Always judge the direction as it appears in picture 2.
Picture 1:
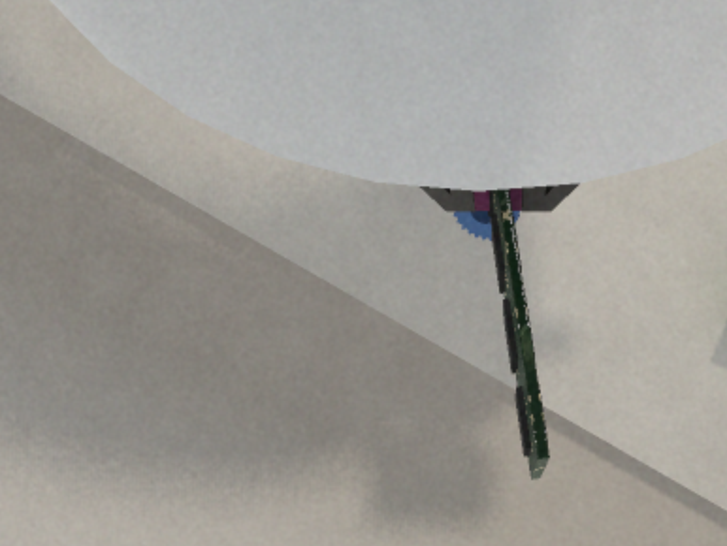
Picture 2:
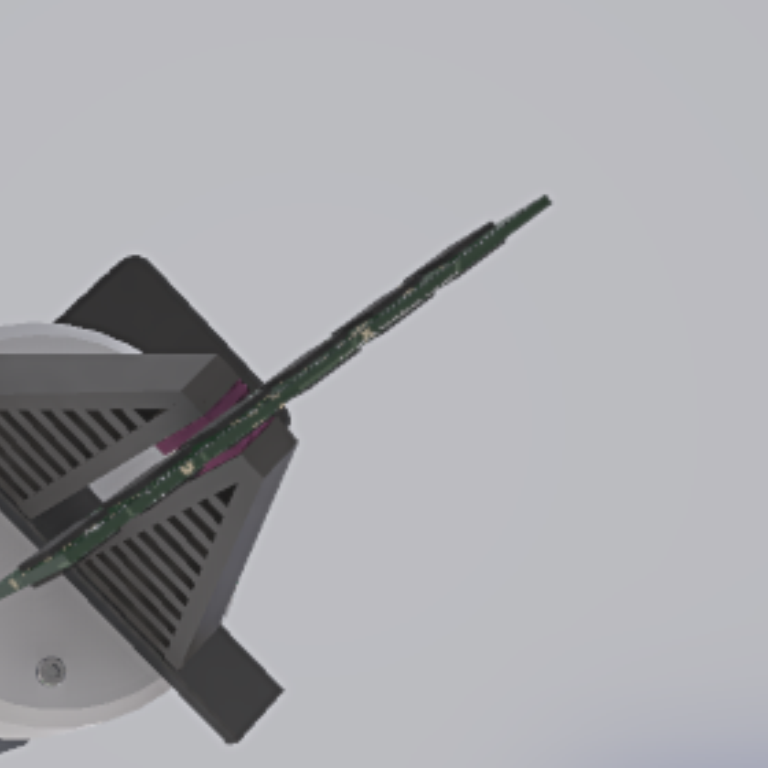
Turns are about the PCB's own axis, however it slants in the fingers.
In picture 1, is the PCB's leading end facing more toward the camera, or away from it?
away

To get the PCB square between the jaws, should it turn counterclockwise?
yes

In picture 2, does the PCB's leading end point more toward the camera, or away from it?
toward
